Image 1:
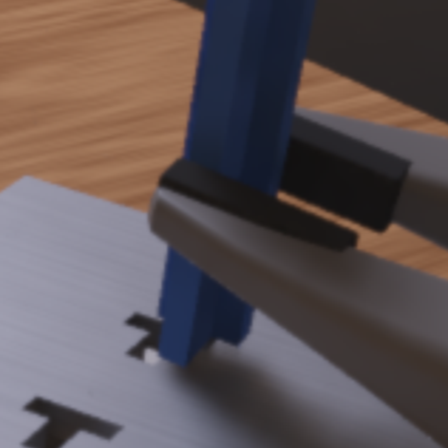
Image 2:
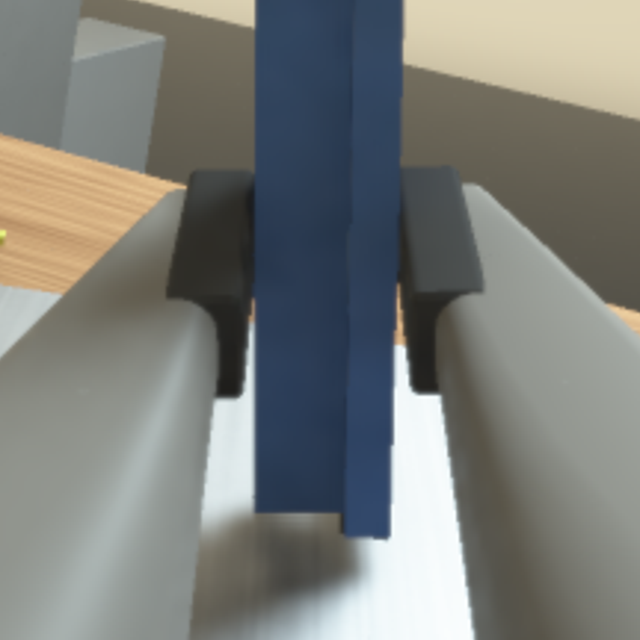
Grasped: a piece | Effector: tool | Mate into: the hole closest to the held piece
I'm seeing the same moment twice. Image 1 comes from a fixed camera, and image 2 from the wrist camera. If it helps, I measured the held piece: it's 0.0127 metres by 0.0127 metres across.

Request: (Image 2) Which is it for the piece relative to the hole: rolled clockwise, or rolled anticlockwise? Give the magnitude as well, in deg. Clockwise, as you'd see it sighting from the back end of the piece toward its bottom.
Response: 0°
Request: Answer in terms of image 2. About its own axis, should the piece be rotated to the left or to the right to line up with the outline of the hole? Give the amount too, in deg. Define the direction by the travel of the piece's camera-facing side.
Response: 0°
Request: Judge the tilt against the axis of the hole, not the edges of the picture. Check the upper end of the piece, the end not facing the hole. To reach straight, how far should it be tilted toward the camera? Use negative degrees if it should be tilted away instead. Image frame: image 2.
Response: -4°
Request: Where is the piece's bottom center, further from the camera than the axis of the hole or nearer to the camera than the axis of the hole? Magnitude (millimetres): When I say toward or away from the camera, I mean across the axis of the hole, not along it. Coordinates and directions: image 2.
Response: 5 mm nearer
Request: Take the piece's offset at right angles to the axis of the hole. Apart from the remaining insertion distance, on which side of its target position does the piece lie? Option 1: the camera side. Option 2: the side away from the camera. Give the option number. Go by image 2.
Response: 1
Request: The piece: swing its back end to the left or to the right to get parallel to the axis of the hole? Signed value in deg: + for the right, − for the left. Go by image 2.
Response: 9
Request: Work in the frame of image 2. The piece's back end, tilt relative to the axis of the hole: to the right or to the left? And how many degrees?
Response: 9° left
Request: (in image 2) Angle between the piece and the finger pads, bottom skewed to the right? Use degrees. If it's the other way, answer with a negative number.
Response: -1
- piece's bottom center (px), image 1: [190, 339]
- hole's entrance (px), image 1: [158, 342]
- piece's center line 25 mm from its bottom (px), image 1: [217, 187]
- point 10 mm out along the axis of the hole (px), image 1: [168, 278]
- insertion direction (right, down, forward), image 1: [-0.10, 0.83, 0.54]
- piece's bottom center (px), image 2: [320, 500]
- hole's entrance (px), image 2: [319, 496]
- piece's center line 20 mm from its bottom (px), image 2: [323, 305]
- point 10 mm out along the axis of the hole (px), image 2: [336, 402]
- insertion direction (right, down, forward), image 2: [-0.17, 0.97, 0.15]
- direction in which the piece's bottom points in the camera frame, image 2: [-0.02, 0.98, 0.21]
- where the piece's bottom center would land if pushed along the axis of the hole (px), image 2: [317, 521]
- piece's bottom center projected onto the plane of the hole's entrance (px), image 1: [188, 353]
